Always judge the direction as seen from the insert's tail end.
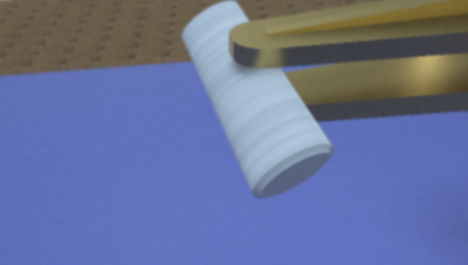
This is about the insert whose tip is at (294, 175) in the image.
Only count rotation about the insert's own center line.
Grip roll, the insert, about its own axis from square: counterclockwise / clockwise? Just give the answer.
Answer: Clockwise
